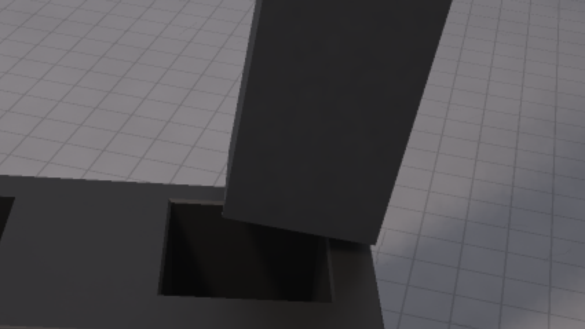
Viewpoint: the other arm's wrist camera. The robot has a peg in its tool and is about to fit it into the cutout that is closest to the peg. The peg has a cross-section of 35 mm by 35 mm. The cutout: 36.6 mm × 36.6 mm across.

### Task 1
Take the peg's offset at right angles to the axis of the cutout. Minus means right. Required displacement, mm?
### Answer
10.8 mm
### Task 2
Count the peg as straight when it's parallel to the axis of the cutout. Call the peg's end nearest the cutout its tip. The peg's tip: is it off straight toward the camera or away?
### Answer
Toward, by 4°.
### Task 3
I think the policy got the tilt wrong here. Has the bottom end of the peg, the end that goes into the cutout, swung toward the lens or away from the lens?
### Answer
toward
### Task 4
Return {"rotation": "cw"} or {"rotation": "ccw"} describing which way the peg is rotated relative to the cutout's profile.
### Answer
{"rotation": "cw"}
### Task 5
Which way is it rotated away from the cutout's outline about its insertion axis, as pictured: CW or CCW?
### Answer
CW
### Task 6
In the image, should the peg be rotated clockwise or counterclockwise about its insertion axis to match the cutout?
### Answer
counterclockwise
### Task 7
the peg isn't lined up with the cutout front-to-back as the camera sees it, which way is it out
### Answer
back, away from the camera
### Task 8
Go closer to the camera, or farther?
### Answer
Closer.
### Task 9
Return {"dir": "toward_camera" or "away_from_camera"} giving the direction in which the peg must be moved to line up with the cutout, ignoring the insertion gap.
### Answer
{"dir": "toward_camera"}
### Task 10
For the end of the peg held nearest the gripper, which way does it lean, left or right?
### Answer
right
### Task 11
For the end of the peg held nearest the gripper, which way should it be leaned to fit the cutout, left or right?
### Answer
left
